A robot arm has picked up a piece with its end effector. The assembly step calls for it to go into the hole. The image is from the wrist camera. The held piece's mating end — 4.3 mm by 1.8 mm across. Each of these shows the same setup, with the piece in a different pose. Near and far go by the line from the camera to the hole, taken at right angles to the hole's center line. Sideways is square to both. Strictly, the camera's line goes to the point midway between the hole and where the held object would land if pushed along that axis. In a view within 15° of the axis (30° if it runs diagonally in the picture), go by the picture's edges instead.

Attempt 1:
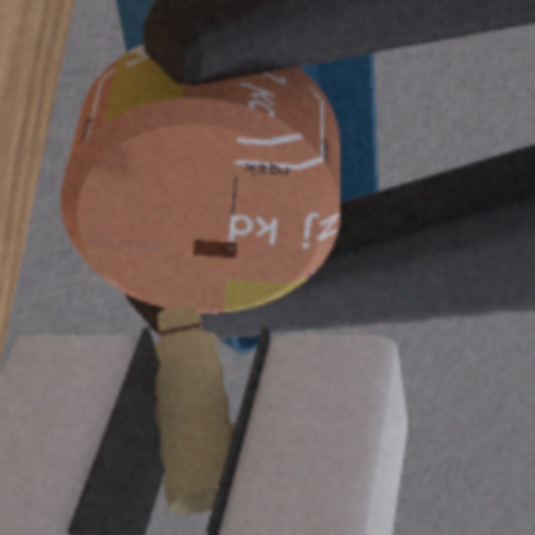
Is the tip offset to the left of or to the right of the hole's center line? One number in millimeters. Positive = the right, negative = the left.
-3.2
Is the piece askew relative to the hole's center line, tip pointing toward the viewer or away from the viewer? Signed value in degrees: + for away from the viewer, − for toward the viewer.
4
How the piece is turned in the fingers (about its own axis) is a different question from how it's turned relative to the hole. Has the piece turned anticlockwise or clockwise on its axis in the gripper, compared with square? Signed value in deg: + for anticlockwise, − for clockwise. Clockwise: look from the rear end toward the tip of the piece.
1
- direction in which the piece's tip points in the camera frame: [-0.33, -0.56, 0.76]

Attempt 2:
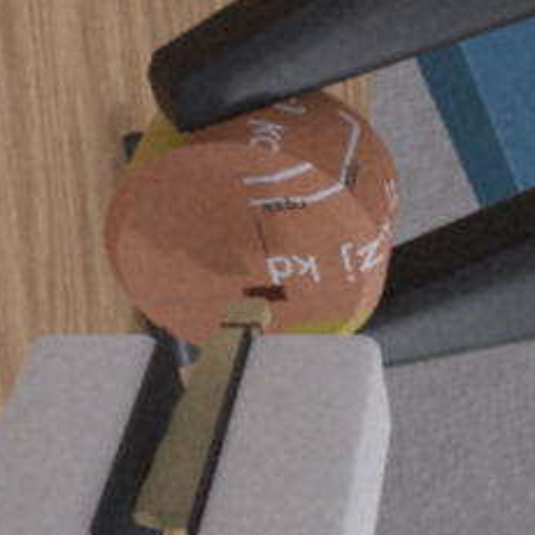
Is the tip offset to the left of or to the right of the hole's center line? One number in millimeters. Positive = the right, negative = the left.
-0.9
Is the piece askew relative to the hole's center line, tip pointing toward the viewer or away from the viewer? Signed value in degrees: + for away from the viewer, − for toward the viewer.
-6
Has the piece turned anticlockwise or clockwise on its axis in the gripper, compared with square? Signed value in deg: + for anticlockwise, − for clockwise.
5
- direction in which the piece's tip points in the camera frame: [0.09, -0.66, 0.75]

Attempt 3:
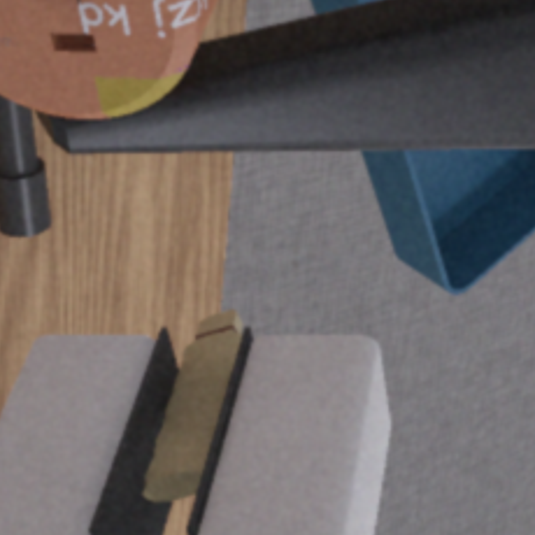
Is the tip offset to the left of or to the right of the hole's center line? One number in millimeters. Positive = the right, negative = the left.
26.7
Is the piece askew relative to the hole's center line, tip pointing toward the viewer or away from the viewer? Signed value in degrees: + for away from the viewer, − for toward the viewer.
11
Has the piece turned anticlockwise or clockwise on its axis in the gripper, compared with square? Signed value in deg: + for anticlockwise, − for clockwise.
15
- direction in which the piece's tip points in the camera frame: [-0.10, -0.47, 0.88]

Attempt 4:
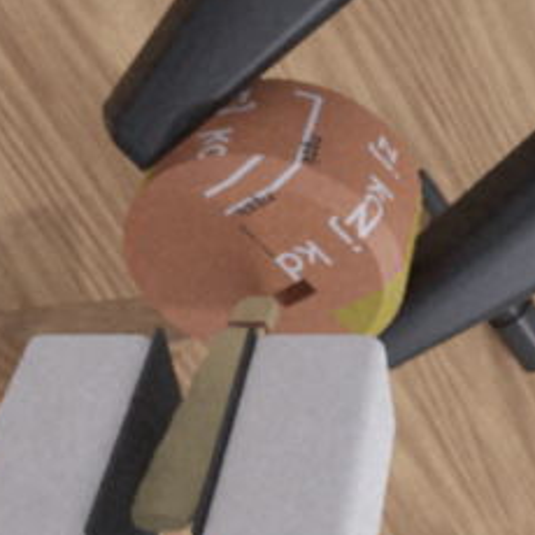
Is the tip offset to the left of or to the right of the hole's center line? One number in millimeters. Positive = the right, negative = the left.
-3.1
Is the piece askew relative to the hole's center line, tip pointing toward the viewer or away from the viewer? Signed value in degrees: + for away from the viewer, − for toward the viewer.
-5
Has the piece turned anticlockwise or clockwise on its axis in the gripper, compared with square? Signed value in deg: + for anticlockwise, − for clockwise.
9
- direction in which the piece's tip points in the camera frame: [0.16, -0.67, 0.72]

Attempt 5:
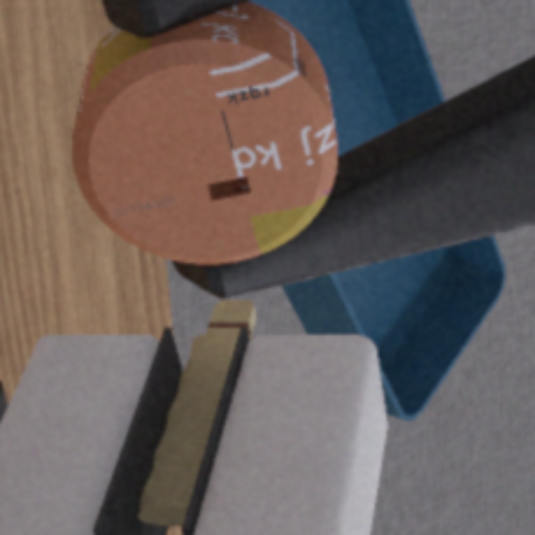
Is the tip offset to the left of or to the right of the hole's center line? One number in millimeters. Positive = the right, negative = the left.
0.7
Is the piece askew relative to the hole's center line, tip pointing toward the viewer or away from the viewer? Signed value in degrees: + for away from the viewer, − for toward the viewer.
-9
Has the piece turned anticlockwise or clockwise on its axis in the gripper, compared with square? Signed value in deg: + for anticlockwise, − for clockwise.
0
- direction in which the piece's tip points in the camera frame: [0.00, -0.64, 0.77]

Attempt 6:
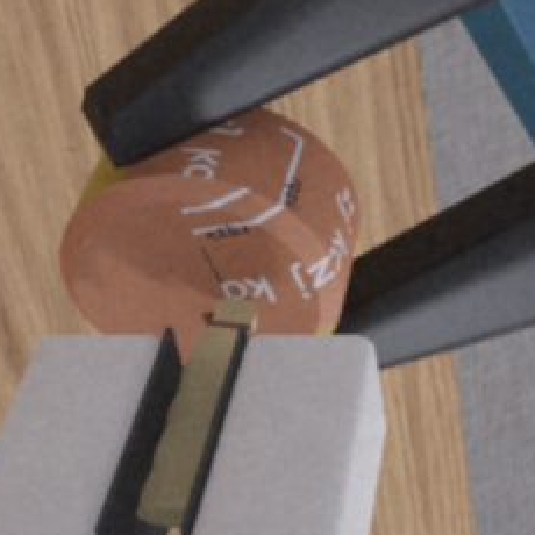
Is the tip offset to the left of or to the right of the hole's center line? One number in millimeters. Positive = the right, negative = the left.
1.1
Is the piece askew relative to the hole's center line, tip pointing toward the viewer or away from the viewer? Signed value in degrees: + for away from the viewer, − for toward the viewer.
0
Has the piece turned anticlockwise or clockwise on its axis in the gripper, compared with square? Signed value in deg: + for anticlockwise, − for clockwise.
-9
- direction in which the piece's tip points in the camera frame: [0.01, -0.64, 0.76]

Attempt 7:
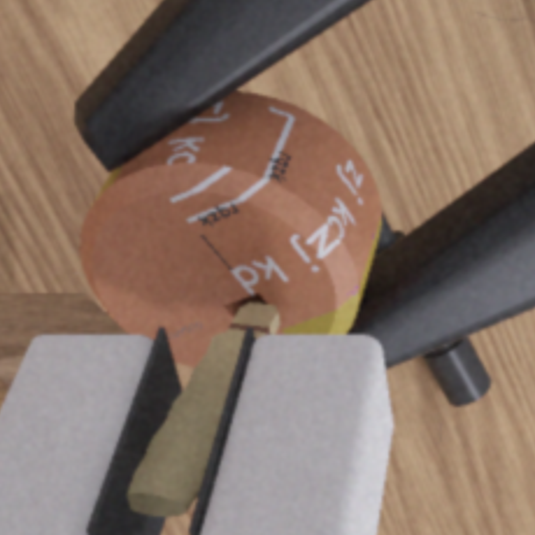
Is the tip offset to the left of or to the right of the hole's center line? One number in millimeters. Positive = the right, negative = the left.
1.8
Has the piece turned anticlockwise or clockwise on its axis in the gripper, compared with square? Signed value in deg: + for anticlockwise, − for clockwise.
0
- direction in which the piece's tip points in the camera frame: [0.16, -0.58, 0.80]

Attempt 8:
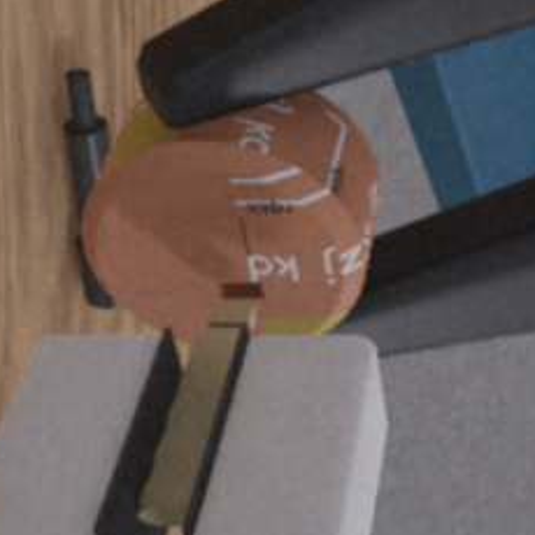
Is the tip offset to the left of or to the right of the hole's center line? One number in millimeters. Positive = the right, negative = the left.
0.0
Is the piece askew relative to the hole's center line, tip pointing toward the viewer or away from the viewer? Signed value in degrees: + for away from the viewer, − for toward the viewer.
0
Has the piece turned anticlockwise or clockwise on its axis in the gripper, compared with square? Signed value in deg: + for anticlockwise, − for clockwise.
0
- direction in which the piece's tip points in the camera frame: [0.00, -0.64, 0.77]
